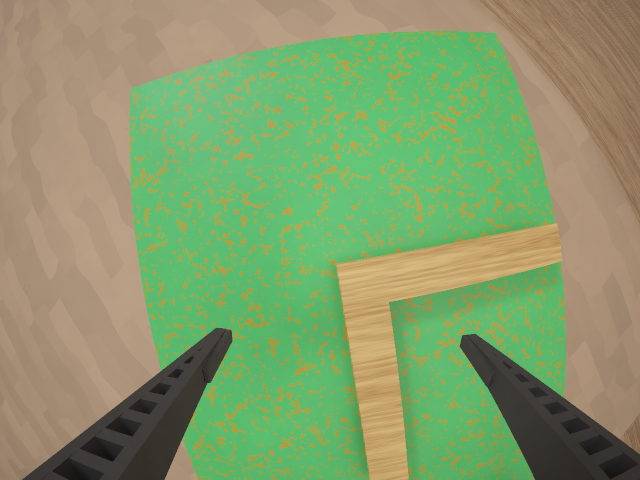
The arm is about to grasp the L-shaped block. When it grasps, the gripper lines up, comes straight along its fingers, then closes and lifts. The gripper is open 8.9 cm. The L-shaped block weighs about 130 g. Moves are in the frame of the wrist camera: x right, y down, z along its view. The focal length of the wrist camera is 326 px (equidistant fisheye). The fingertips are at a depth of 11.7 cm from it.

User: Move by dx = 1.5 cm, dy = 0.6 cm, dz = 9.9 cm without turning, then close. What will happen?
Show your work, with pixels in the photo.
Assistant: Open fingertips: (292, 302) and (421, 305)
Their height above the table: 0.4 cm
Way in: clear.
The fingers overlap it by 2.3 cm from their tips.
Width at the pads: 3.0 cm
Once gripped, the pads press on it about 10° from head-on.
Weight: about 130 g
Center of mass: (422, 331)
The pads can hold that.
Answer: It's held firmly, and lifts cleanly.
